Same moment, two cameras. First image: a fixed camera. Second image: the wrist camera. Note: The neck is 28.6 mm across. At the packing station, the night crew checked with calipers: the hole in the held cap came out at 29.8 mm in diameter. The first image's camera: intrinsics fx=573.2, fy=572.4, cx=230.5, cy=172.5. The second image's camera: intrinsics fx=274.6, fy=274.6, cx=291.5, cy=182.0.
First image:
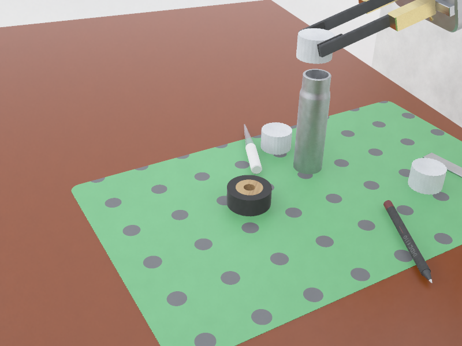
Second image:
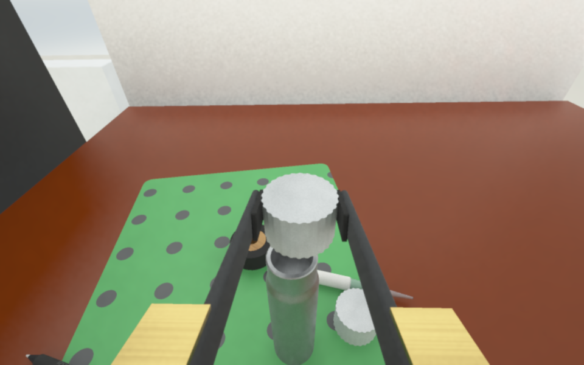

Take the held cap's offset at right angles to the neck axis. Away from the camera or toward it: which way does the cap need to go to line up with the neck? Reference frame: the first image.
toward

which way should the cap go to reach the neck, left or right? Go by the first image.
right

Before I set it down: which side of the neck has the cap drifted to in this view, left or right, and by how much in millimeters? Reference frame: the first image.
Left, 4.7 millimeters
